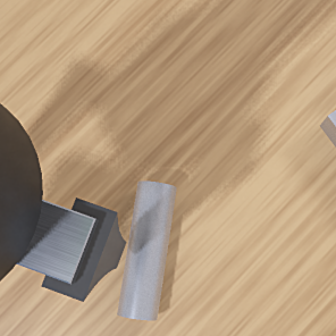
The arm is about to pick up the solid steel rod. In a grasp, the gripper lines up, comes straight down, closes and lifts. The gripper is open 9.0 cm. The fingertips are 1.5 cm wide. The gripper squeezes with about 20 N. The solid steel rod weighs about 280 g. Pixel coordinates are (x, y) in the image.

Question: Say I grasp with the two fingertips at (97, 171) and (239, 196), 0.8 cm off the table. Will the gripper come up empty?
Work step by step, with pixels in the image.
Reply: Way in: clear.
The fingers overlap it by 1.6 cm from their tips.
Width at the pads: 2.3 cm
Once gripped, the pads press on it head-on.
Weight: about 280 g
Center of mass: (147, 249), 3.9 cm horizontally from the middle of where it's gripped
The pads can hold that.
Answer: No
